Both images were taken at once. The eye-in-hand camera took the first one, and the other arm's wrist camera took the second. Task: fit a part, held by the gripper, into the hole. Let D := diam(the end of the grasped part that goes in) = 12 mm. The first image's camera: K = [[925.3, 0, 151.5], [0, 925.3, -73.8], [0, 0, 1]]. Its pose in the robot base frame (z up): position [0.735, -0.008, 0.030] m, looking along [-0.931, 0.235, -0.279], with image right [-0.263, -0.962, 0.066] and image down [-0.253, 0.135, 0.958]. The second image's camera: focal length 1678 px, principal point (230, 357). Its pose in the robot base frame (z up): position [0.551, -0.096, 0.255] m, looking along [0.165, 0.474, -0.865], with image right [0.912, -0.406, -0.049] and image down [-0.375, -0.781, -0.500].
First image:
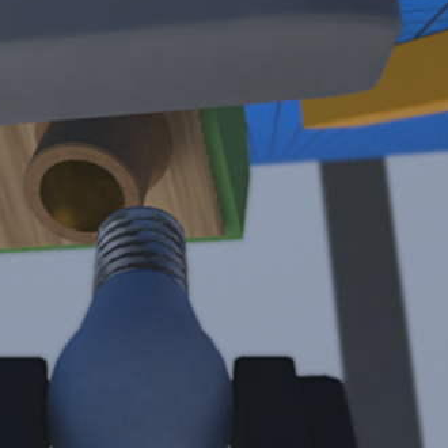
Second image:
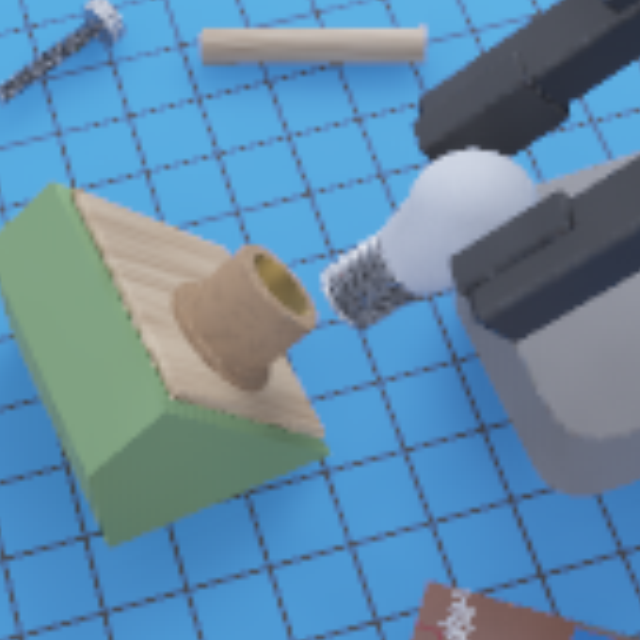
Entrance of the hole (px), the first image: (81, 196)
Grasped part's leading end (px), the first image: (140, 239)
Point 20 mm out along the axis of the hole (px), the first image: (41, 300)
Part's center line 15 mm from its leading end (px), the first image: (140, 331)
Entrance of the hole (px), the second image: (281, 284)
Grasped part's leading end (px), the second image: (344, 298)
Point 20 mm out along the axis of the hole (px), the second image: (374, 205)
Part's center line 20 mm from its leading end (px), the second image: (447, 233)
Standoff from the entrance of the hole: 8.5 mm
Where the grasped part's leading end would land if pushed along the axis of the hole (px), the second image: (304, 332)
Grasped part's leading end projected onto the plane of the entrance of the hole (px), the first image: (152, 198)
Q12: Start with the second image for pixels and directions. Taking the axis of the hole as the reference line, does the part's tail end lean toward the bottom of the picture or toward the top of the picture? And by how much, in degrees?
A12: 7° down
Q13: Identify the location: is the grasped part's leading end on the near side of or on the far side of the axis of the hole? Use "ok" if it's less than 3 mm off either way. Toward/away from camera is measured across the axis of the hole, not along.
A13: Near side
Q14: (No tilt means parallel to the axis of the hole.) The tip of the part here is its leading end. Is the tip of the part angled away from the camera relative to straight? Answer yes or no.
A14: yes
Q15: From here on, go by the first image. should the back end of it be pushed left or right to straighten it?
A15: left
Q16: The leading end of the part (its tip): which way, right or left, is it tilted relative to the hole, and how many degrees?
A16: Left, 11°
